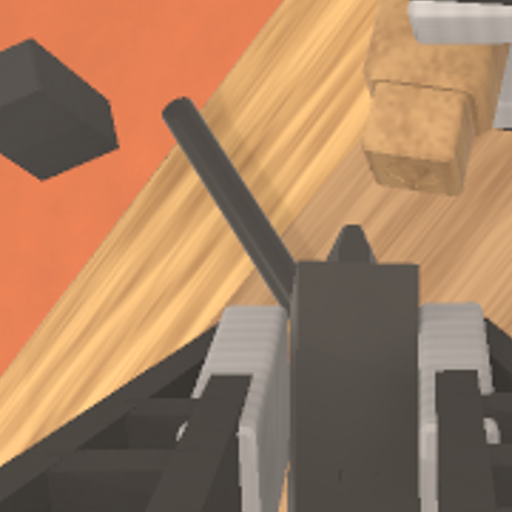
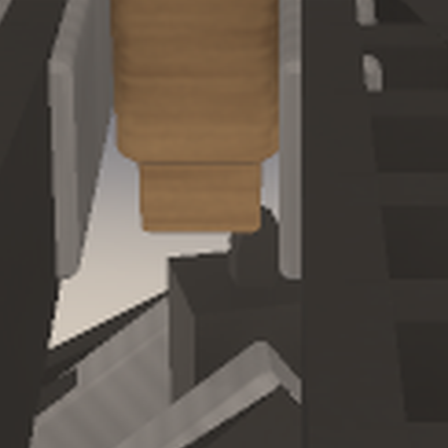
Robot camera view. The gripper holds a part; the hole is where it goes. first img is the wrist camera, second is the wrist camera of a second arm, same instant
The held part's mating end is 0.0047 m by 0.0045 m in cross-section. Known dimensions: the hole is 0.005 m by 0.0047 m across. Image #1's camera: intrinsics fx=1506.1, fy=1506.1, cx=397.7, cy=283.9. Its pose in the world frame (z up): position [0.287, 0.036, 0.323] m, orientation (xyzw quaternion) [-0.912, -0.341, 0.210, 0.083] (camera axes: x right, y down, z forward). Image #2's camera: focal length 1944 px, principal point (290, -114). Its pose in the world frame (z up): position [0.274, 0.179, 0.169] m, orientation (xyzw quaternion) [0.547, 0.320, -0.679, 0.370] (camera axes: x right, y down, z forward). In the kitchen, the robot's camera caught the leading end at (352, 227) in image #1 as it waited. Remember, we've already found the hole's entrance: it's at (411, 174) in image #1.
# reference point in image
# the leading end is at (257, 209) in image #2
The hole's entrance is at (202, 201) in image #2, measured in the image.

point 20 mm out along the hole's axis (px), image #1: (363, 383)
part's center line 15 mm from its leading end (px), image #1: (352, 383)
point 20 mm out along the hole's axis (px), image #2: (208, 408)
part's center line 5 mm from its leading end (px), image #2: (258, 268)
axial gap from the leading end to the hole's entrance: 4.6 mm
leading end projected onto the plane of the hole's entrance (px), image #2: (256, 161)
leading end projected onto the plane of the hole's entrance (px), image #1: (363, 182)
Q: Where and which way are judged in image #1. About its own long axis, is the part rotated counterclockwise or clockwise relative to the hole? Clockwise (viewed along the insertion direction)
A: clockwise
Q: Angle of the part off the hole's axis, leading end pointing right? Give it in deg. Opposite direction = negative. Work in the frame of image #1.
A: -13
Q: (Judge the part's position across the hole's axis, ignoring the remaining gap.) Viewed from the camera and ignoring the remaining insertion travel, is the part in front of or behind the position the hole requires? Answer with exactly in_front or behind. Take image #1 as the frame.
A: behind
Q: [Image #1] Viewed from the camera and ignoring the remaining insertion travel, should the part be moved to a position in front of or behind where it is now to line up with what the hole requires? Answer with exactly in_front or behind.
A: in_front
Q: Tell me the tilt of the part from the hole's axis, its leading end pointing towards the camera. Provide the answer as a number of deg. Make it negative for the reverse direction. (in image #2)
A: -13
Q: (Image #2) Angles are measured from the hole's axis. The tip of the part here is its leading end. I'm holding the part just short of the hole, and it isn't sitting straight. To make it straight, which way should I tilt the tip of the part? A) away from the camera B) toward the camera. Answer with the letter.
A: B
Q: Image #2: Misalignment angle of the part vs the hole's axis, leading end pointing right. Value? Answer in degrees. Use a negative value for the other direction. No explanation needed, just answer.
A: 0
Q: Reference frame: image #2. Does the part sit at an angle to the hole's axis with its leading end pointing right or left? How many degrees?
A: 0°
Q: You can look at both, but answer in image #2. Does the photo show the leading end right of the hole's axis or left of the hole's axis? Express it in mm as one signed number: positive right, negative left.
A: 4.1
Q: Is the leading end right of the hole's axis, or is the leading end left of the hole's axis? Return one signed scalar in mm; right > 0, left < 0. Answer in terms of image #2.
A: 4.1
